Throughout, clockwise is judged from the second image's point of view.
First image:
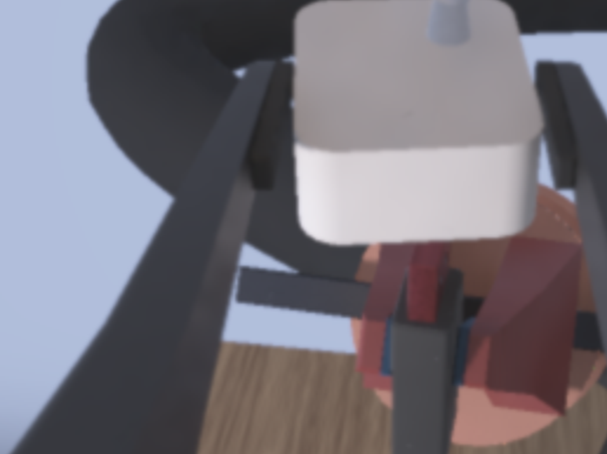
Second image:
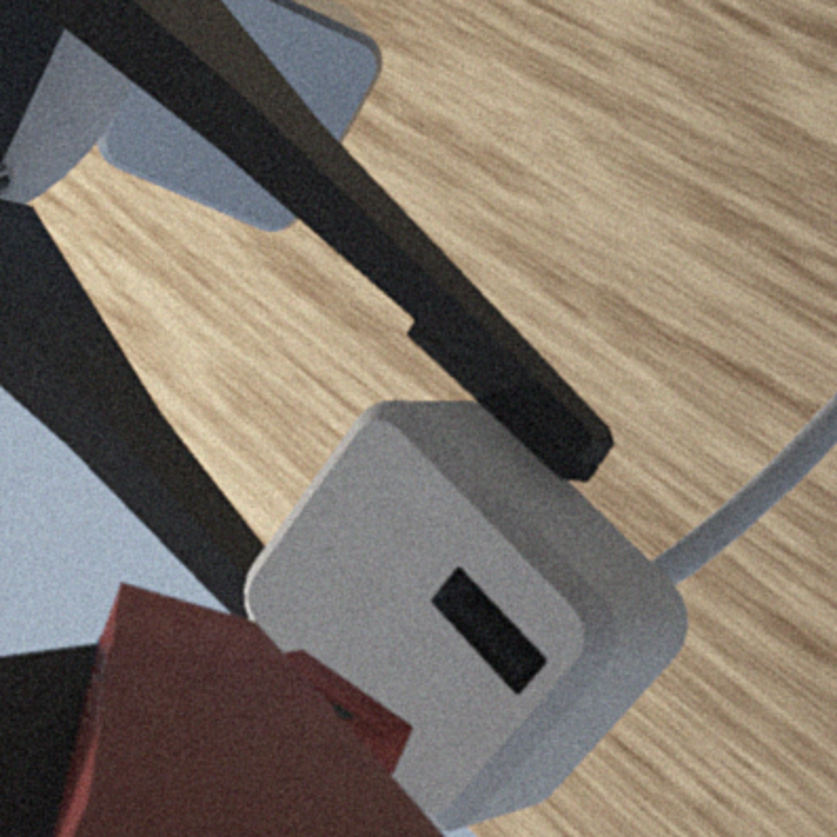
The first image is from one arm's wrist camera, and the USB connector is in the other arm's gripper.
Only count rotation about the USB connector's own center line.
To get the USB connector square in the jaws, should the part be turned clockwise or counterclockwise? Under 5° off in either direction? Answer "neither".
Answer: neither
